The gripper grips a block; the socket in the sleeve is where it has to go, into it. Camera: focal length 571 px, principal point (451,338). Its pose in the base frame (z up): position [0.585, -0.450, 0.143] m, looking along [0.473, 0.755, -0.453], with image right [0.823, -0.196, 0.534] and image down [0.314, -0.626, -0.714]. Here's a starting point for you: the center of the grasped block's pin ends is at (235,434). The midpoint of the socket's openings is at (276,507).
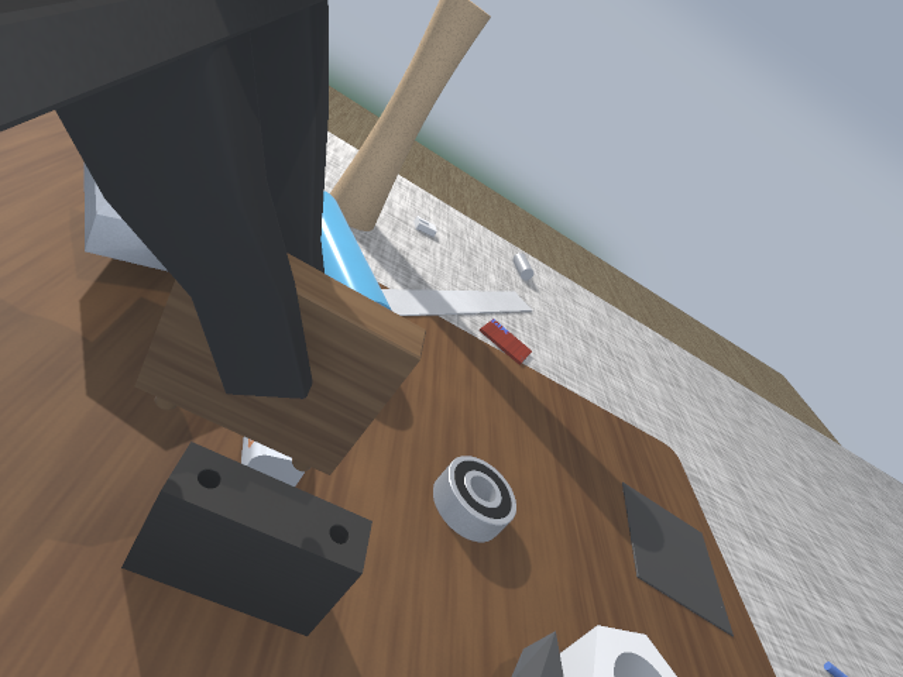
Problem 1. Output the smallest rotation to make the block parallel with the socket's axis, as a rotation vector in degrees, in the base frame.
[-5, 1, 0]

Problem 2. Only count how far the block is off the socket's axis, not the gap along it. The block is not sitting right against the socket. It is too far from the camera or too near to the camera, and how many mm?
Too far from the camera, by 5 mm.

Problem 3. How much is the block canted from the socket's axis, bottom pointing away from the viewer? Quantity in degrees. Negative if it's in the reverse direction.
5

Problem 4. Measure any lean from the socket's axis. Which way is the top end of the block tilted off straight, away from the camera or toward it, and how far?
Toward the camera, 5 degrees

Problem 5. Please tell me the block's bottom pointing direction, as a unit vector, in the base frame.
[0.02, 0.09, -1.00]
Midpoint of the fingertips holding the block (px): (282,363)
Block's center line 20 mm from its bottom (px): (266,380)
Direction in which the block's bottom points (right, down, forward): [-0.53, 0.66, 0.53]
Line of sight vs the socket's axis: 40°
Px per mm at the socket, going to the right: 4.3
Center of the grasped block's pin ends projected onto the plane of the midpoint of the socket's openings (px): (221,458)
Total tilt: 5°
